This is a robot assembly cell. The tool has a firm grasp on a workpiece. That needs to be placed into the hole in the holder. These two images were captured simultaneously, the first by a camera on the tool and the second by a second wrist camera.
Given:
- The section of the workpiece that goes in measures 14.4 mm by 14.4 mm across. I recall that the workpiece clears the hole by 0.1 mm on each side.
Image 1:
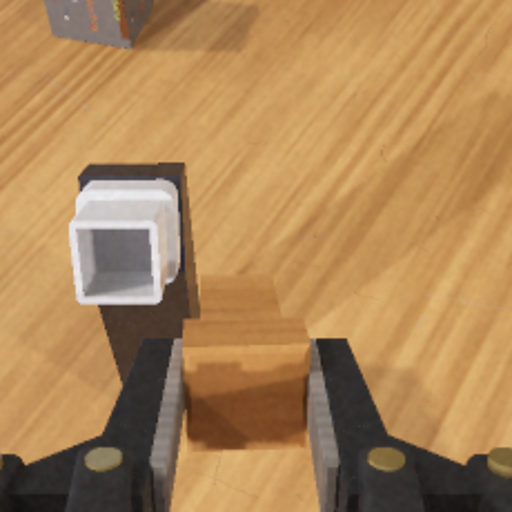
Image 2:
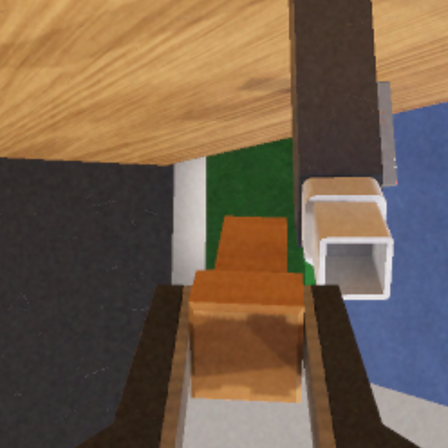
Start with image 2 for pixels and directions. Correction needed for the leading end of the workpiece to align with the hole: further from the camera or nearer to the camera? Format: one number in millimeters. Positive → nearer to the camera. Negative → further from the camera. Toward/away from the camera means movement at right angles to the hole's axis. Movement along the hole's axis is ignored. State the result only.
-12

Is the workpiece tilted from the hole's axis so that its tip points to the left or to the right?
right

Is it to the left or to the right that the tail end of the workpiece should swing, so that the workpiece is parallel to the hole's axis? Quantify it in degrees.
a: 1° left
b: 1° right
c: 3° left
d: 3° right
d

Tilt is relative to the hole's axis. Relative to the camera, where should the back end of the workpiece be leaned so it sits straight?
Away from the camera

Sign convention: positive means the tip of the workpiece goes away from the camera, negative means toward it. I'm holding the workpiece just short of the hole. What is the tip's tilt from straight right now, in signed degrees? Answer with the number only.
3

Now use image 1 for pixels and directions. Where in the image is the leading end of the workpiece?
(236, 307)

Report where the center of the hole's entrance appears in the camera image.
(115, 263)

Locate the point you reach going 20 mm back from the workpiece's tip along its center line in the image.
(241, 353)

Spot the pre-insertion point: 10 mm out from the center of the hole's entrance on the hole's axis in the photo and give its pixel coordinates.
(107, 280)

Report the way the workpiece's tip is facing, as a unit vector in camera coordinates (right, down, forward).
[-0.06, -0.49, 0.87]

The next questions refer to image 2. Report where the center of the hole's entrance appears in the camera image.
(355, 269)

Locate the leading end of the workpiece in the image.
(255, 244)

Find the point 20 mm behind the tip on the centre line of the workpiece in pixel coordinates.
(250, 297)

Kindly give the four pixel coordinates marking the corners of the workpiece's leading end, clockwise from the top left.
(224, 216), (286, 217), (285, 273), (225, 270)

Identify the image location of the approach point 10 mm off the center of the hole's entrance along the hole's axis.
(362, 296)

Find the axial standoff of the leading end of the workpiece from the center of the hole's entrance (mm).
2

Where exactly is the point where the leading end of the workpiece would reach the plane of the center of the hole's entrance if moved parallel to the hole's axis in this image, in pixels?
(255, 238)

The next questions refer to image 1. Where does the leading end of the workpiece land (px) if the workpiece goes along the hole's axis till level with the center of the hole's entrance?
(236, 302)
